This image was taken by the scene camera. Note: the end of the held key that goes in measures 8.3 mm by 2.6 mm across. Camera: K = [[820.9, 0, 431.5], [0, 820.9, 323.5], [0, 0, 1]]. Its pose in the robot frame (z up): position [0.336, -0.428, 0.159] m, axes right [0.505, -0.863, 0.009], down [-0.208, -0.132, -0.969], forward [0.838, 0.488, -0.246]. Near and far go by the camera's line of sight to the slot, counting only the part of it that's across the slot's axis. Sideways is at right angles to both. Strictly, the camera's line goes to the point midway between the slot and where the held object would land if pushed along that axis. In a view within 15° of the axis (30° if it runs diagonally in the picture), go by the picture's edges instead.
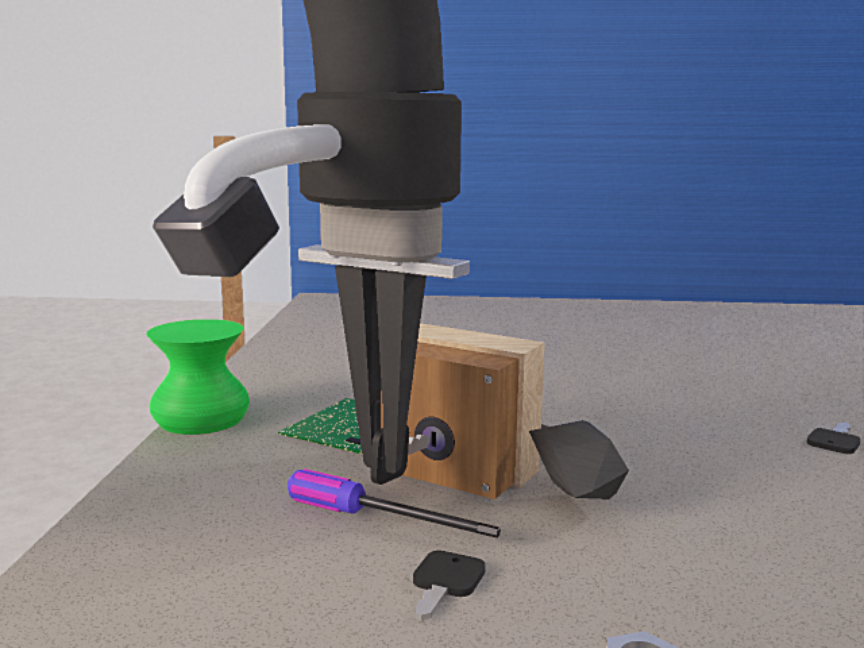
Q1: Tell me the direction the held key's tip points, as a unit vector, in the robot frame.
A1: [0.99, -0.02, -0.12]
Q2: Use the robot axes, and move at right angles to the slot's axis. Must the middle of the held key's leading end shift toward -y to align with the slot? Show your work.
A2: Move toward the bottom of the picture ≈ 1.9 mm, along [0.00, -0.63, -0.78]
Move away from the viewer ≈ -1.9 mm, along [0.00, 0.78, -0.63]
y: 1.9 × -0.63 + -1.9 × 0.78 = -2.7 mm
=> yes
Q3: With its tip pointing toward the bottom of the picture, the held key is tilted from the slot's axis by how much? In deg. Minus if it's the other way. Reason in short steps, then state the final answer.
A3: Tip at [428, 438]
30 mm back along its center line: [397, 450]
If it were straight, that would be at [398, 457]
The difference has a component of 6.4 px toward the top of the picture
At about 1.98 px/mm, that's 6.4 / 1.98 = 3.2 mm
Its rear end leans asin(3.2 / 30) = 6° that way, so its tip points toward the bottom of the picture
=> +6
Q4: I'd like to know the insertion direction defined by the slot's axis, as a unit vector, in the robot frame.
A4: [1.00, 0.00, 0.00]
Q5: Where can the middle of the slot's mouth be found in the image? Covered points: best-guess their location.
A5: [433, 439]
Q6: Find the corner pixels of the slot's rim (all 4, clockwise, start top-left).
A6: [431, 430], [436, 432], [435, 447], [431, 446]
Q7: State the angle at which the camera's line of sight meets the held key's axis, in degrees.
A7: 34°
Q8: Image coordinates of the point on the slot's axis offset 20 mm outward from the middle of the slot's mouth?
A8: [414, 451]
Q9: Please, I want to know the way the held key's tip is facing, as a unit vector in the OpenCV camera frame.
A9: [0.52, -0.09, 0.85]
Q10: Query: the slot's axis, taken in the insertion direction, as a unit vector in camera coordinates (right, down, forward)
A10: [0.50, -0.21, 0.84]
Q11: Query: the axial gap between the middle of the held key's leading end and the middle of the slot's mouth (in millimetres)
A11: 1.3 mm
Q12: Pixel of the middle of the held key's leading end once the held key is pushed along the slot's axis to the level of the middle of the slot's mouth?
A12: [429, 437]
